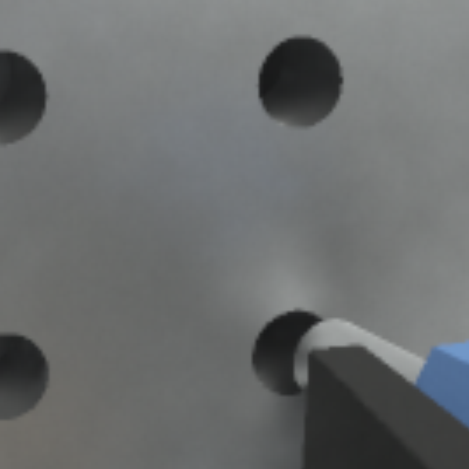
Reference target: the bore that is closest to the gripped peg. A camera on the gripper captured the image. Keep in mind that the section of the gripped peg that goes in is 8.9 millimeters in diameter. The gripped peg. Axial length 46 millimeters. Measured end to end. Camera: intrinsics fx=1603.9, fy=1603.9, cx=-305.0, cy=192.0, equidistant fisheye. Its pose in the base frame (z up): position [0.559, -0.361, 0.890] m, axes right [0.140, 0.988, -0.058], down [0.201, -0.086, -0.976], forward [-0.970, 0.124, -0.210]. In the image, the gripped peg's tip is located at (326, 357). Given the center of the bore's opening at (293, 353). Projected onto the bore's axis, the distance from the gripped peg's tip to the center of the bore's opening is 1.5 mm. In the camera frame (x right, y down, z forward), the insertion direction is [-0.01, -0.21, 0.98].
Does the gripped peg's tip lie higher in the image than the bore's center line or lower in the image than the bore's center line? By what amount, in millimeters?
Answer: lower, 0.2 mm
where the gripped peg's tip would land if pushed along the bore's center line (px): (321, 353)
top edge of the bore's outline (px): (297, 310)
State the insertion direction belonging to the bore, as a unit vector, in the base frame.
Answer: [-0.99, 0.13, 0.00]
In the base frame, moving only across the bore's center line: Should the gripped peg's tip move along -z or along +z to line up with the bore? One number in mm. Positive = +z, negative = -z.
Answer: 0.4
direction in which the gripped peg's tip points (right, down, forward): [-0.10, -0.15, 0.98]
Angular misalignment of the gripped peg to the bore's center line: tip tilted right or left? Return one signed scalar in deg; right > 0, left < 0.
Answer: -5
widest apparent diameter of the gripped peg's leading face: 69 px
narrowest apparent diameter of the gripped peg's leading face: 57 px
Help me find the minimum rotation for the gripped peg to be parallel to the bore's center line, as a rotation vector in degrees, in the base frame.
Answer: [0, 3, -5]
